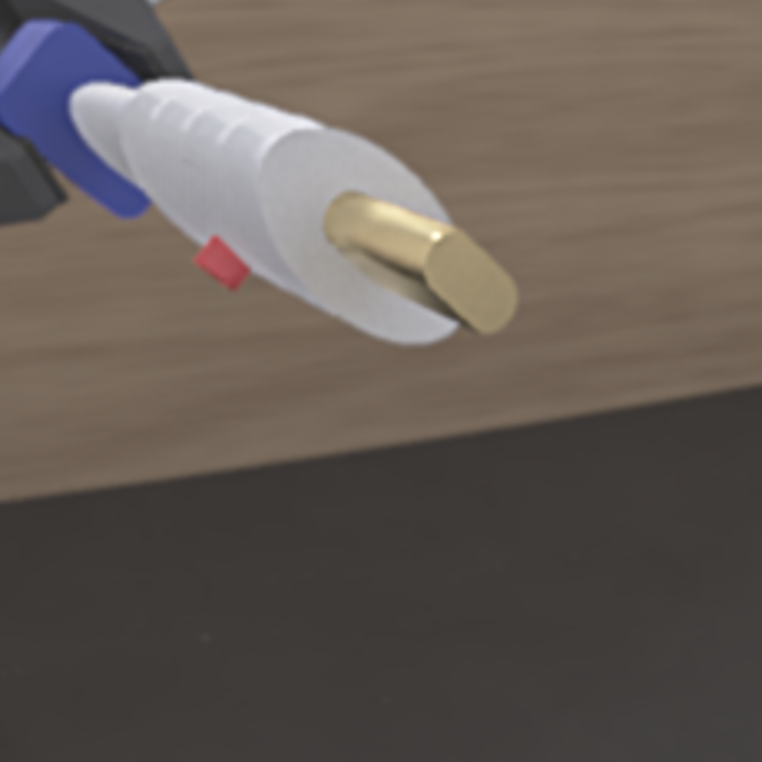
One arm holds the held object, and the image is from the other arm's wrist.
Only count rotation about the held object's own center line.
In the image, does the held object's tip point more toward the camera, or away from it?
toward
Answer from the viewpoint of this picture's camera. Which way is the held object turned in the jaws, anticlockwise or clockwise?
anticlockwise
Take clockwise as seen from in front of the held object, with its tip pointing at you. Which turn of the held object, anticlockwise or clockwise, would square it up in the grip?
clockwise
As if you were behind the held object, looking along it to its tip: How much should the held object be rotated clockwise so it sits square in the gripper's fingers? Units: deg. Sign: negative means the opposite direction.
-16
